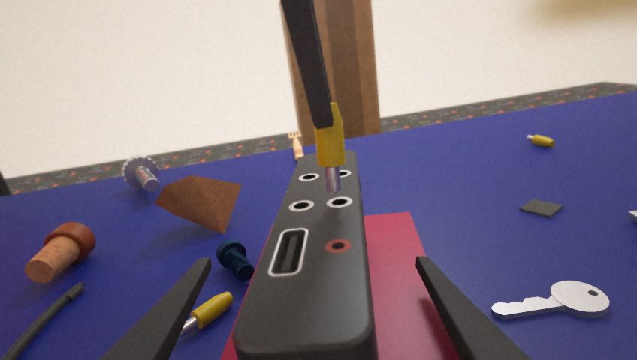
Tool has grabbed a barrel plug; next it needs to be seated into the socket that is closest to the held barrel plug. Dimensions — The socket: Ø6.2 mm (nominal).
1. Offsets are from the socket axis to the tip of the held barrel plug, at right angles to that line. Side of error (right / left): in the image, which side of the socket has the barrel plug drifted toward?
Left
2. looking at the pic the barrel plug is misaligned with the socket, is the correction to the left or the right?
to the right
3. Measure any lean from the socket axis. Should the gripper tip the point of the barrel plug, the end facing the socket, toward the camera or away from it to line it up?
Away from it
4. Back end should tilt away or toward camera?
toward
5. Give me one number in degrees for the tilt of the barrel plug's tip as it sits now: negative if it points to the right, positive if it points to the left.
+3°
